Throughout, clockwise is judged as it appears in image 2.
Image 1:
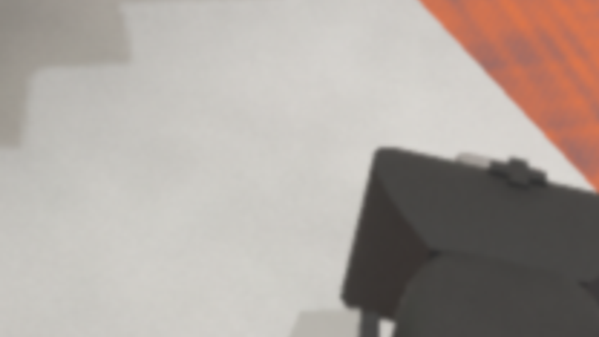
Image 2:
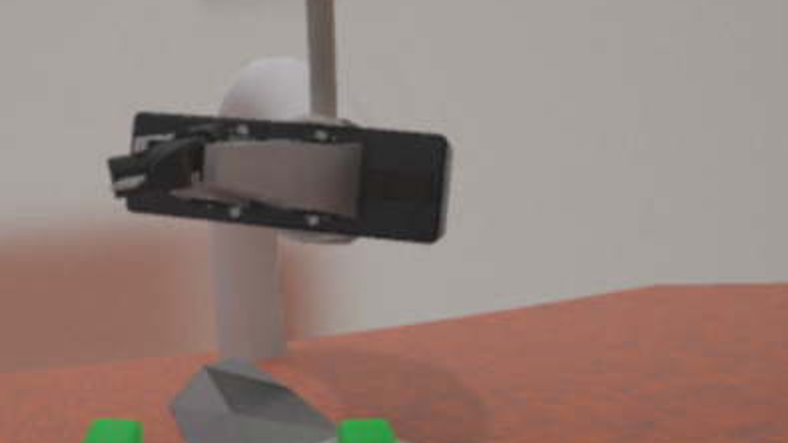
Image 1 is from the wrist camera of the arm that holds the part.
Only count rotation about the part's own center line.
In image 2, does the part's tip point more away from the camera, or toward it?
Toward
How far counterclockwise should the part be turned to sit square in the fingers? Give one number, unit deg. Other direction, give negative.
-13
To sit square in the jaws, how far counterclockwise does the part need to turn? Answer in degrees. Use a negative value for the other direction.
-13
